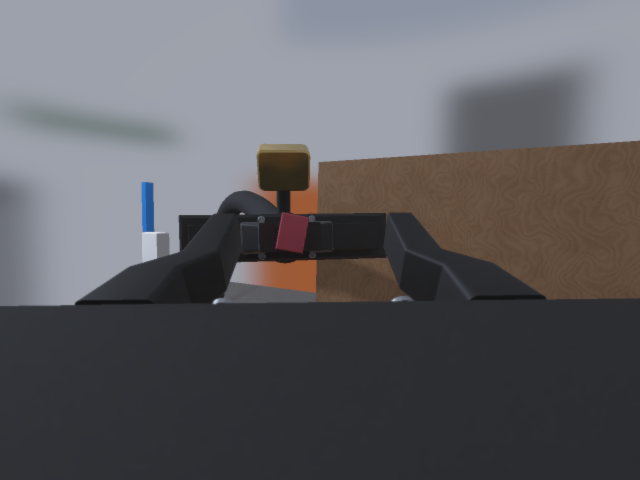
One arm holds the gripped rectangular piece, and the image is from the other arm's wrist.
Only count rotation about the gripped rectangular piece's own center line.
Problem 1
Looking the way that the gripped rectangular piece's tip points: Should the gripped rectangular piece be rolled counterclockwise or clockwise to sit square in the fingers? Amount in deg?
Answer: Clockwise, 11.7 degrees
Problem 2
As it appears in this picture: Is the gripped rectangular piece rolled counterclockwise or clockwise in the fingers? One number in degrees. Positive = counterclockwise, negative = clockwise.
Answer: -11.7
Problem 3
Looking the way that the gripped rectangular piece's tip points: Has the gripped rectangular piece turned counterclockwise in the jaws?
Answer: Yes
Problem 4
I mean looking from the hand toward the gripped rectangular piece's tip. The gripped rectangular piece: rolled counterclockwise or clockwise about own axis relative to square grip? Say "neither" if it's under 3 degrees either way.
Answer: Counterclockwise
